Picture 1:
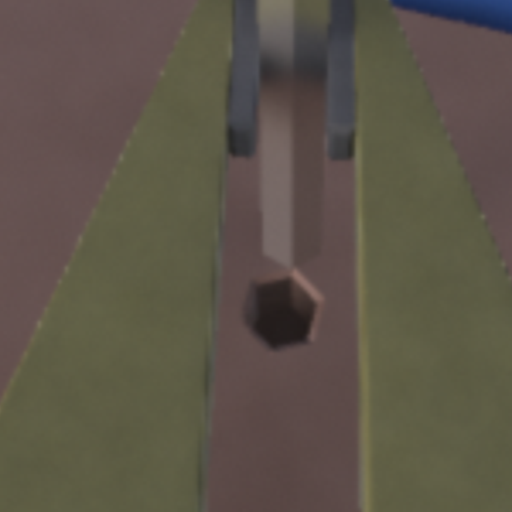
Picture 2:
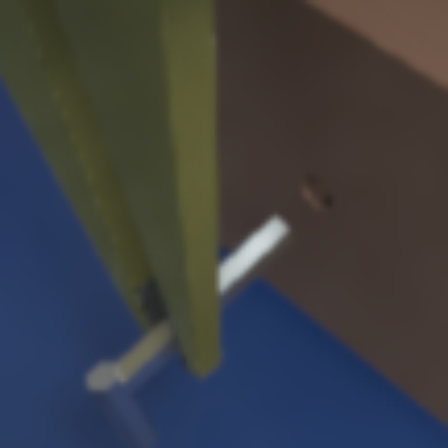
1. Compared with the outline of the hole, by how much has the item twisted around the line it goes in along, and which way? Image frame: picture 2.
Anticlockwise, 14°.

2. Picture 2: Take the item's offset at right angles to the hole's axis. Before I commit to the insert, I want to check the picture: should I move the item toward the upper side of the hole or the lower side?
Move it toward the upper side in the picture.

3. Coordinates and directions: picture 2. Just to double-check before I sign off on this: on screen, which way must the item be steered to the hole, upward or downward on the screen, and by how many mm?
Upward, 1 mm

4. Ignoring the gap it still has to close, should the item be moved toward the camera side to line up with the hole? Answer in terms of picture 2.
Yes

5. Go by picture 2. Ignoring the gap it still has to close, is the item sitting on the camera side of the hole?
No

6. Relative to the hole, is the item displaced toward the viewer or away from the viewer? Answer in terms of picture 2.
Away from the viewer

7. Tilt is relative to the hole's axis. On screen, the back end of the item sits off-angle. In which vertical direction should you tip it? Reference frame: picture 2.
Up

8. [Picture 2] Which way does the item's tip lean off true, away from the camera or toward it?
Toward

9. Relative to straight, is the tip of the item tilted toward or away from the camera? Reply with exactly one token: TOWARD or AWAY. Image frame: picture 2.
TOWARD
